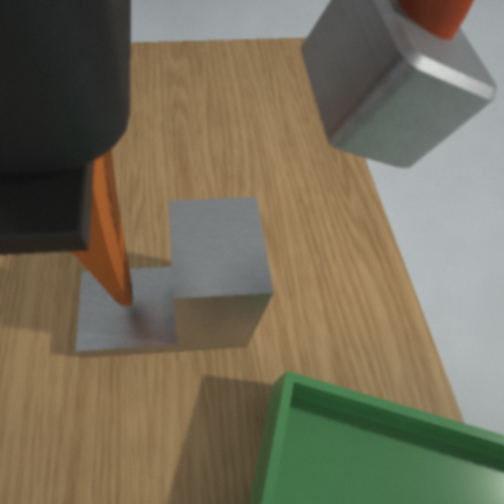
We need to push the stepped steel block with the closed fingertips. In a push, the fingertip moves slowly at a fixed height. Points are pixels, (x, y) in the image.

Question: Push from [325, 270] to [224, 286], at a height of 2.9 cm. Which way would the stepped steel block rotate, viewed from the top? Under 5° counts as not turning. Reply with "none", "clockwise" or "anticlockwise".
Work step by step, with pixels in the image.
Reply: In the image, it goes mostly left.
The center of mass is at [194, 289].
The push's line passes through the center of mass.
Pushing left, through the center of mass, slides it with almost no turn.
Answer: none
